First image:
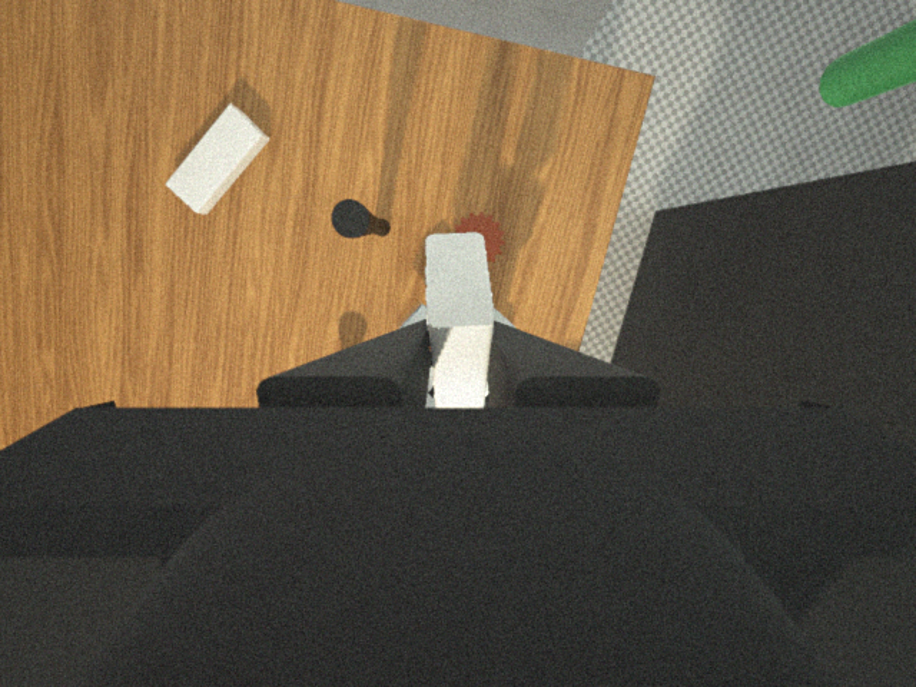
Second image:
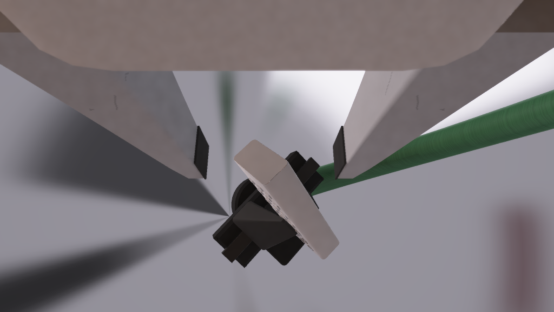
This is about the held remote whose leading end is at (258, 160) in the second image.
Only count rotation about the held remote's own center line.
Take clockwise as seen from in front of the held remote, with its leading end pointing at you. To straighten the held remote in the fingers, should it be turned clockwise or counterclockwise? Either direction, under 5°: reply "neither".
neither
